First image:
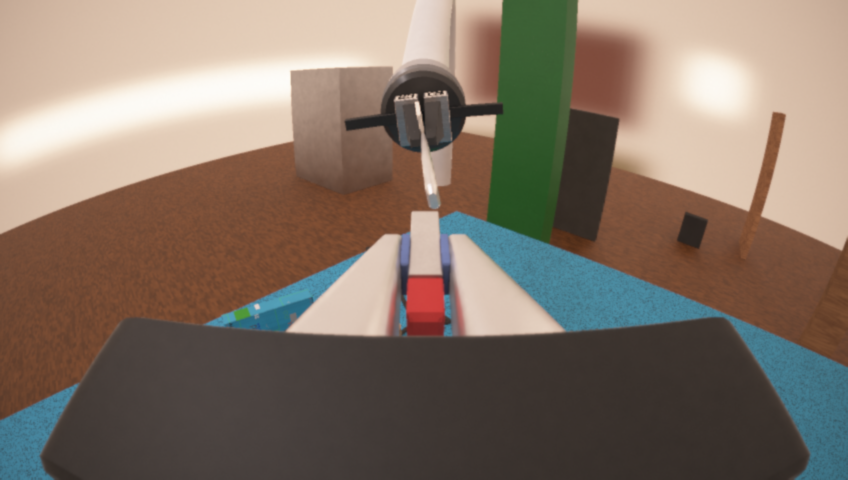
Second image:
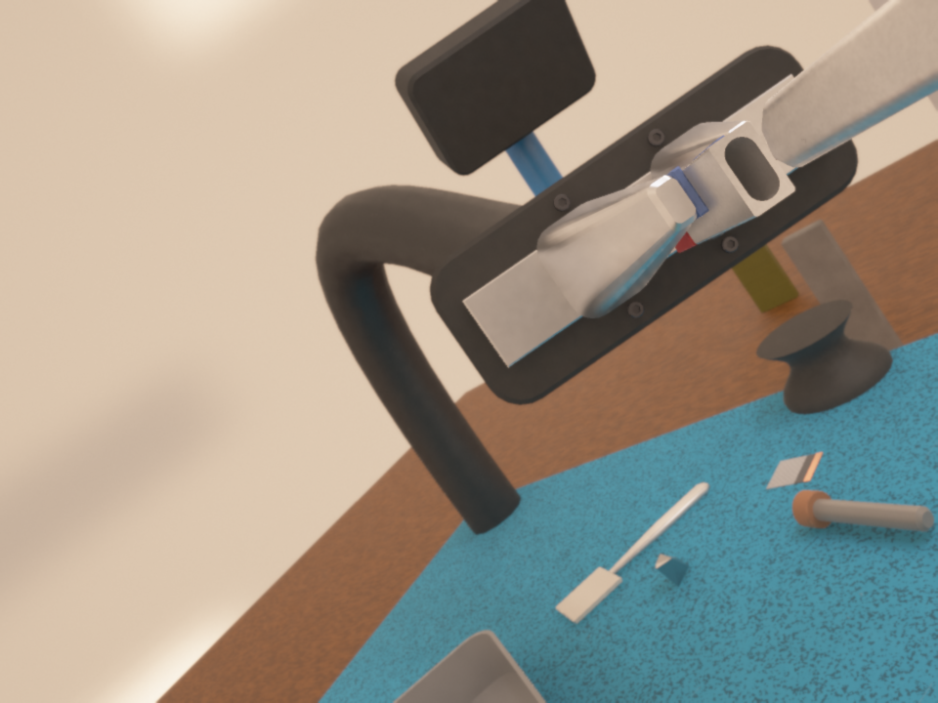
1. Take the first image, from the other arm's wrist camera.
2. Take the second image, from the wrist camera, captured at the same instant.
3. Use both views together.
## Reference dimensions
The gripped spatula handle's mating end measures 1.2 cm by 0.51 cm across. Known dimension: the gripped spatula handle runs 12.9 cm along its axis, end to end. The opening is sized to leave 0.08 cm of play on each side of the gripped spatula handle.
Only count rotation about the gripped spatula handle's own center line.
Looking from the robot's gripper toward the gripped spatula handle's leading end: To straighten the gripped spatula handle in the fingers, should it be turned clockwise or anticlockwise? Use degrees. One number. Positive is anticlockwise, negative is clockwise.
+5
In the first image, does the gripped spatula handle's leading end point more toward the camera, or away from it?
Toward
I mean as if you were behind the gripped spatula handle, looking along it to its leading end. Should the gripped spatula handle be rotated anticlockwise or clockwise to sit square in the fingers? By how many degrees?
5° anticlockwise
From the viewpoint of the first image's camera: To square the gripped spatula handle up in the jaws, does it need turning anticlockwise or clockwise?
Clockwise
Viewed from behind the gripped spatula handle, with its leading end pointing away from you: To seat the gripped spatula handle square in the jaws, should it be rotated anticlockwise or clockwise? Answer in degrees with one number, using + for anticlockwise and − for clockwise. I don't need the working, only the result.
+5
